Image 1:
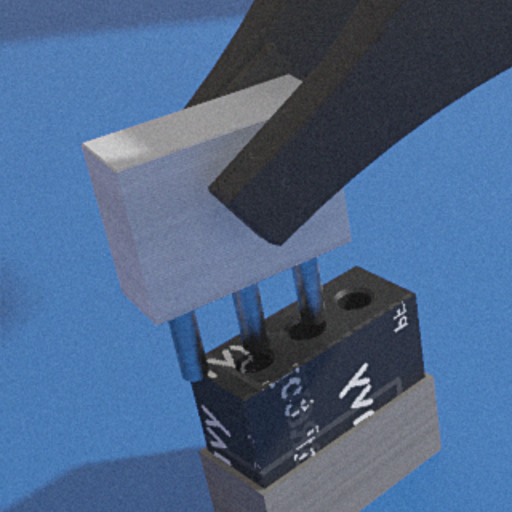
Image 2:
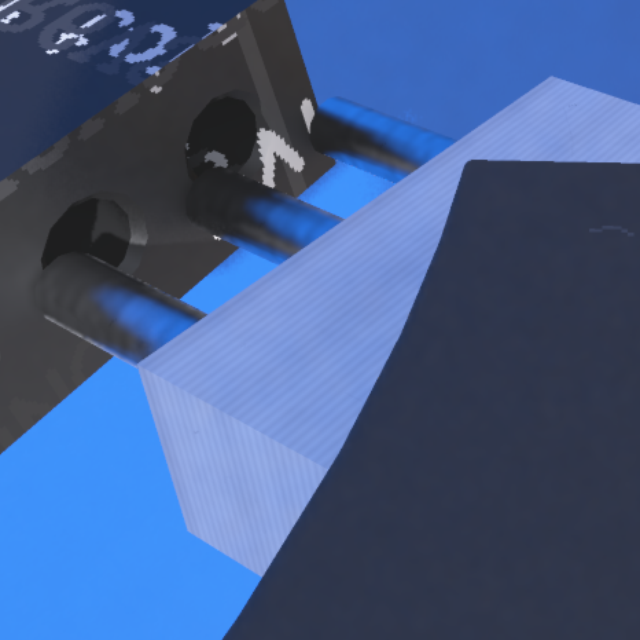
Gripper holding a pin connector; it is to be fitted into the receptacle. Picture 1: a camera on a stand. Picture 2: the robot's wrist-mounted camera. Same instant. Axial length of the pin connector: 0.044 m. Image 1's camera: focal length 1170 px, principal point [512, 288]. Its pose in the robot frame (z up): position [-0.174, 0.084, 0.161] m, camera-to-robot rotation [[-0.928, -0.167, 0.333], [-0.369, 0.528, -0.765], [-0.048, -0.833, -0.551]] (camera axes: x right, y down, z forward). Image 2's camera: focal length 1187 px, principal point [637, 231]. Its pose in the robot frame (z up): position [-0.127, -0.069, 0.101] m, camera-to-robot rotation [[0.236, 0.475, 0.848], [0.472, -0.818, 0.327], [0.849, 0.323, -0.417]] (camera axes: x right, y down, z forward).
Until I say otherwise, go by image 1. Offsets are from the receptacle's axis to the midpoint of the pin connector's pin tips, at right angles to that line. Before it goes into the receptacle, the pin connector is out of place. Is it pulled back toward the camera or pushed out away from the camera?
Pulled back
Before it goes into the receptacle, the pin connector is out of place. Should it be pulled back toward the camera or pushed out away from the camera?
Pushed out
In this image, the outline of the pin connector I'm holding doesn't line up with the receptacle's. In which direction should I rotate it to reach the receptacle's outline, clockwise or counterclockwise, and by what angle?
Counterclockwise, 9°.
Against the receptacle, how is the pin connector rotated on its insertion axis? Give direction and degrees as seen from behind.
Clockwise 9°
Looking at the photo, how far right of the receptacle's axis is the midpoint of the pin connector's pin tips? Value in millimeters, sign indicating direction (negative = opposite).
-9
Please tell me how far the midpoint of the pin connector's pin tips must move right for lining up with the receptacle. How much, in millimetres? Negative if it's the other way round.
9
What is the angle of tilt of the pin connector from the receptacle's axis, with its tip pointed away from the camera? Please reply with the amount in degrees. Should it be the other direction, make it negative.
0
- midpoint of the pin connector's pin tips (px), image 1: [256, 344]
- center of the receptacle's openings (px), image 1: [305, 327]
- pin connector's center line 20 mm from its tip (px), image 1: [236, 249]
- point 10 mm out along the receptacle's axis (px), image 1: [296, 282]
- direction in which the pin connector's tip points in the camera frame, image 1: [0.05, 0.83, 0.55]
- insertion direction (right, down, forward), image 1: [0.05, 0.83, 0.55]
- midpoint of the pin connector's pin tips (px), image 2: [212, 197]
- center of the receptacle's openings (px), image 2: [96, 248]
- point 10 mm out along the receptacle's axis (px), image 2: [203, 301]
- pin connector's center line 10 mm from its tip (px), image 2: [315, 243]
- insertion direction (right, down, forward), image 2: [-0.85, -0.32, 0.42]
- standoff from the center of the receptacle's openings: 0 mm
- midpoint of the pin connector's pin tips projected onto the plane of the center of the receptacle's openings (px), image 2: [211, 197]
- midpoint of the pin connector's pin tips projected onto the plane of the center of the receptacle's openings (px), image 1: [256, 345]
